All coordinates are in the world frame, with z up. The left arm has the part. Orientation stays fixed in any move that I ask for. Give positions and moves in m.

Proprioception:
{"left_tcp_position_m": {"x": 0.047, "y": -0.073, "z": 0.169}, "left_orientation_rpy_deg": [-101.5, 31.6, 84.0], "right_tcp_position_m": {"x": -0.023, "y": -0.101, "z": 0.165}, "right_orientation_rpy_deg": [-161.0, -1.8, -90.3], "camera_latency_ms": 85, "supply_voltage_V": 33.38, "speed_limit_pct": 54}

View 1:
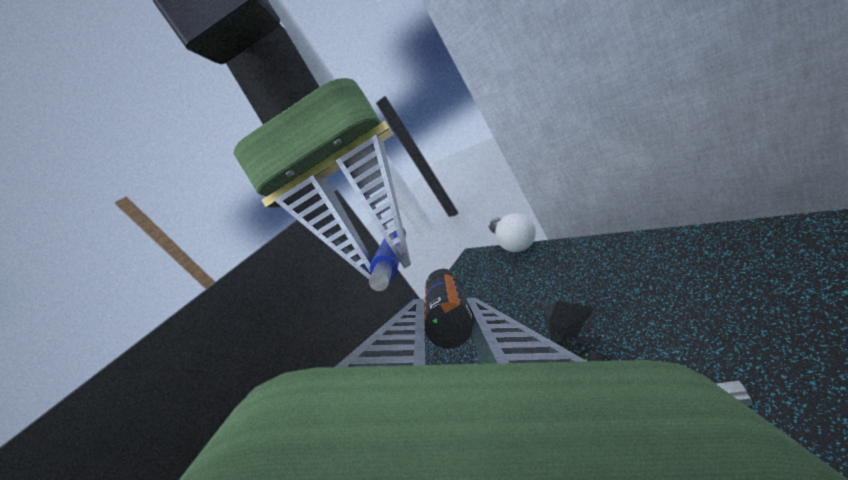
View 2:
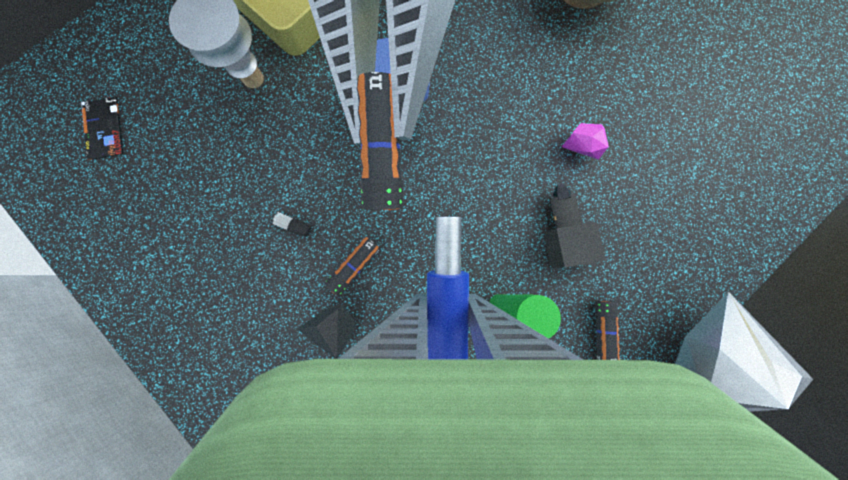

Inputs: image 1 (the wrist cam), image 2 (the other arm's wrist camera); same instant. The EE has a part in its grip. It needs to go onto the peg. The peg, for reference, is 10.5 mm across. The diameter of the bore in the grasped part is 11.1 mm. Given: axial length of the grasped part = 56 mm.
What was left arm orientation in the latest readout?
[-101.5, 31.6, 84.0]

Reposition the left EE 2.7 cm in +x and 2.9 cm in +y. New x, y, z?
{"x": 0.074, "y": -0.044, "z": 0.169}
